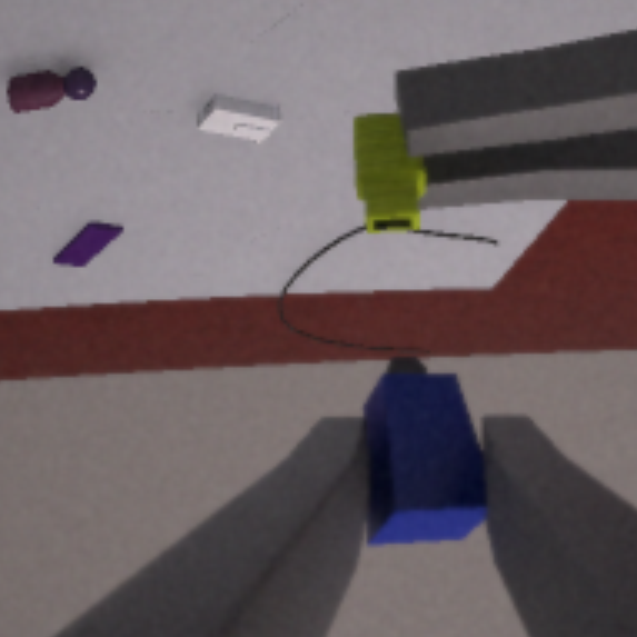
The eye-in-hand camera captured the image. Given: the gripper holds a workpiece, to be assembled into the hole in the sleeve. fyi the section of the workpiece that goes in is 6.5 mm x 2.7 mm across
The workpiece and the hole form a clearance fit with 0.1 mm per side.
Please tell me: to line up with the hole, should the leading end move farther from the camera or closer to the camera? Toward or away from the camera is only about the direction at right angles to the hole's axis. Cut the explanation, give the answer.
Closer

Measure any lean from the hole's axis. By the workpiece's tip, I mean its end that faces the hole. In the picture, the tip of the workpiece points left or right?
left

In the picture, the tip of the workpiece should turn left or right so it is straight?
right

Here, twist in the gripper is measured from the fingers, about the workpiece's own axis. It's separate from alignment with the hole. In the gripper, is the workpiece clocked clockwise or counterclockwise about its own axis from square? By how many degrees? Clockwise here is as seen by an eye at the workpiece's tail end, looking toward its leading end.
Hard to tell from this view: somewhere between 28° clockwise and 8° counterclockwise. A closer look or another angle would help.

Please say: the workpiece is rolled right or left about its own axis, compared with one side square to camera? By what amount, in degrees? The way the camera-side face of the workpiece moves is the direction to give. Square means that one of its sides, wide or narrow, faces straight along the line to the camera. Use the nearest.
Unclear from this view: probably between 1° right and 37° right. A closer look or another angle would help.

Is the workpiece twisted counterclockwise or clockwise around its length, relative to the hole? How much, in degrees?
Unclear from this view: somewhere between 49° clockwise and 14° clockwise. A closer look or another angle would help.

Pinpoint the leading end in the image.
(403, 359)

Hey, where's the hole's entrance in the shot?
(392, 224)

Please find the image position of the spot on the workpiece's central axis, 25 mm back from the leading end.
(427, 504)

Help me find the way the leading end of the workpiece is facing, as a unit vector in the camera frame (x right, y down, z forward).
[-0.17, -0.90, 0.40]

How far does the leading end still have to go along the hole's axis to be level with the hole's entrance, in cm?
2.43 cm

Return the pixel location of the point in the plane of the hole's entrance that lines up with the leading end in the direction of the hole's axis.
(395, 236)

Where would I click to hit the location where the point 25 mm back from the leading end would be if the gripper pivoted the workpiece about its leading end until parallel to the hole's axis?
(413, 506)

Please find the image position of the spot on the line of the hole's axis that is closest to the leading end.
(400, 348)
